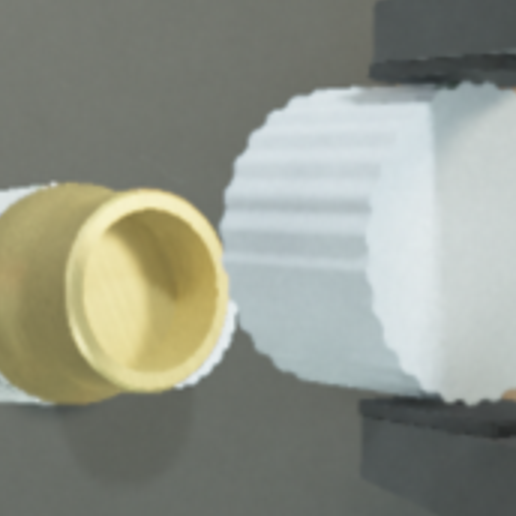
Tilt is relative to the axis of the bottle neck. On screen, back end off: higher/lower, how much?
Lower, 4.7°
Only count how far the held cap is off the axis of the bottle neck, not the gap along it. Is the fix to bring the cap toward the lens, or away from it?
Away from the lens, 0.8 mm.
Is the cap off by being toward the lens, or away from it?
Toward the lens, 0.8 mm.
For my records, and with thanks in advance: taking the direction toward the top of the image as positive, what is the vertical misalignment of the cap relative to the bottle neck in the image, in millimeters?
+5.3 mm
